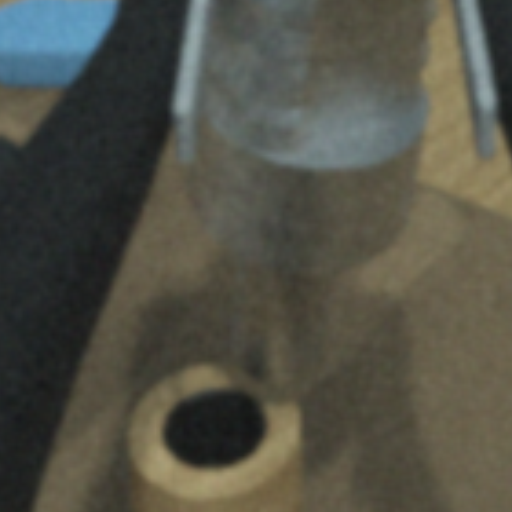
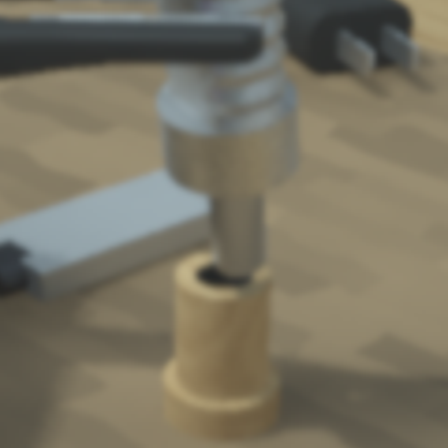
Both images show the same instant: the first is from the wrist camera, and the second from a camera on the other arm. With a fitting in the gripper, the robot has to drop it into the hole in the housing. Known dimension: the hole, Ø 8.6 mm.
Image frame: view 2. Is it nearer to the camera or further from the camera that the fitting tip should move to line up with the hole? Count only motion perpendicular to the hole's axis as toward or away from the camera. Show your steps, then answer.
View 2: lower end at [241, 262], hole at [223, 275]
View 1: lower end at [275, 350], hole at [214, 427]
Let g be the gap along the axis, d the offset away from view 2's camera, and s the offset to the right in view 2
s ≈ 2.6 mm
In view 2 it looks 2.0 mm out along the axis: 0.88 g + 0.48 d = 2.0
In view 1 it looks 5.6 mm across the axis (right is positive): -1.0 d + 0.06 s = 5.6
Solving: g = 5.2 mm, d = -5.4 mm
Final answer: further
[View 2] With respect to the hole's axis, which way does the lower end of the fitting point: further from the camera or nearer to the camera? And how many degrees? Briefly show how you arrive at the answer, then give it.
Lower end at [241, 262]
30 mm back along its center line: [225, 82]
If it were straight, that would be at [246, 69]
The difference has a component of 10.9 px nearer to the camera
At about 2.73 px/mm, that's 10.9 / 2.73 = 4.0 mm
Its upper end leans asin(4.0 / 30) = 8° that way, so its lower end points further from the camera
Final answer: further, 8°
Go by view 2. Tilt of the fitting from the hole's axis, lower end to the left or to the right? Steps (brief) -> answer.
Lower end at [241, 262]
30 mm back along its center line: [225, 82]
If it were straight, that would be at [246, 69]
The difference has a component of 20.0 px to the left
At about 7.34 px/mm, that's 20.0 / 7.34 = 2.7 mm
Its upper end leans asin(2.7 / 30) = 5° that way, so its lower end points to the right
Final answer: right
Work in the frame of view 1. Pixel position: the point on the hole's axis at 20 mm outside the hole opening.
[206, 228]
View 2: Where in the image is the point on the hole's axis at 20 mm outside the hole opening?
[226, 155]
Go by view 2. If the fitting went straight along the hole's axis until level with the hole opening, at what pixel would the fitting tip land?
[240, 293]
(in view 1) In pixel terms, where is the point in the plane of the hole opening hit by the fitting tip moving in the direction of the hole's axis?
[277, 401]
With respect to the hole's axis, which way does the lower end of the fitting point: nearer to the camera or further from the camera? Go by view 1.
further
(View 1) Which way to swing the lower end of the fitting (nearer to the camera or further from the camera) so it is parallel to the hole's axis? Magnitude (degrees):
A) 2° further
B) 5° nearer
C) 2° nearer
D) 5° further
B
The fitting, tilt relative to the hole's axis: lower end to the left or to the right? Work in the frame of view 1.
left
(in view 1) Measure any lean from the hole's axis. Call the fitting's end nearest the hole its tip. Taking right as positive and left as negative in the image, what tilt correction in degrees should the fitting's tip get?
7°
